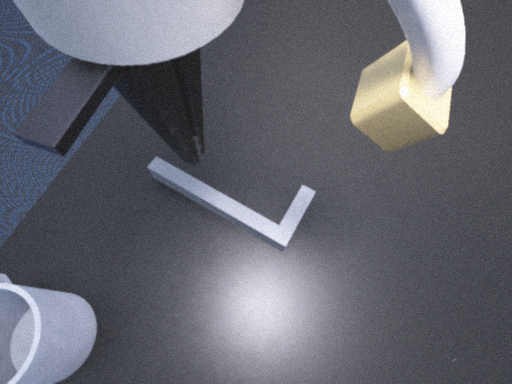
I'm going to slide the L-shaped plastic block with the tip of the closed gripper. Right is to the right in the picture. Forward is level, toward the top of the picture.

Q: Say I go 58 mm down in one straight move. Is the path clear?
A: Yes
